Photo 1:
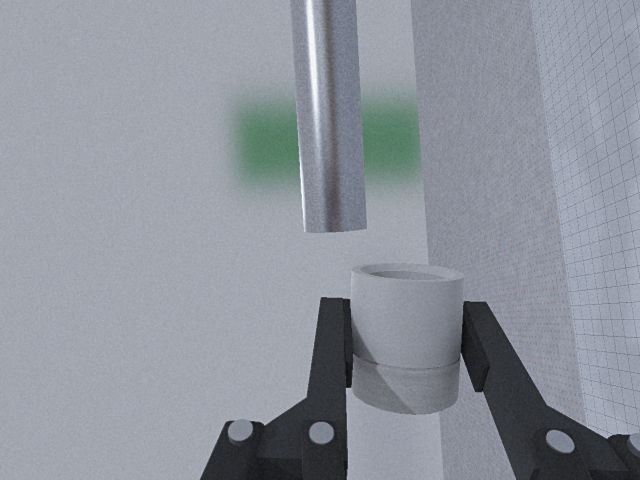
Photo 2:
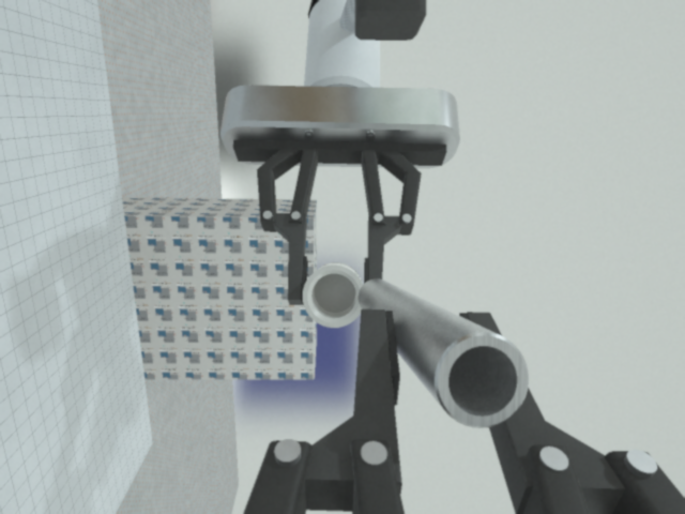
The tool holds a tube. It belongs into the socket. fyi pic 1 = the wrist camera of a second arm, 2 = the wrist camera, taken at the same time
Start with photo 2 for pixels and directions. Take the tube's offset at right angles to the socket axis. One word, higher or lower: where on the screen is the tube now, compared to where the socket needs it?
higher
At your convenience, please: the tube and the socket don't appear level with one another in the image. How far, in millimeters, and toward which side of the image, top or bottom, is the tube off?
Toward the top, 1 mm
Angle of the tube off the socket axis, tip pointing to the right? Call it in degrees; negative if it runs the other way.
-5
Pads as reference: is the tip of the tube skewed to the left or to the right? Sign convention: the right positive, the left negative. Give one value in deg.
-5
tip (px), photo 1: [335, 229]
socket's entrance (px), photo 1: [406, 271]
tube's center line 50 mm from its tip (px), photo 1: [324, 35]
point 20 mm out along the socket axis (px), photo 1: [409, 196]
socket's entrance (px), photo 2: [333, 296]
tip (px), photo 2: [376, 297]
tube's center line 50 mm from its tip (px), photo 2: [398, 314]
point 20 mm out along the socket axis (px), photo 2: [332, 301]
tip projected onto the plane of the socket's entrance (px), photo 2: [375, 294]
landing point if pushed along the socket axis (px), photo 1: [334, 270]
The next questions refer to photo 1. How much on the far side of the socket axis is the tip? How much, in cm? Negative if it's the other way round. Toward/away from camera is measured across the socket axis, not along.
-0.3
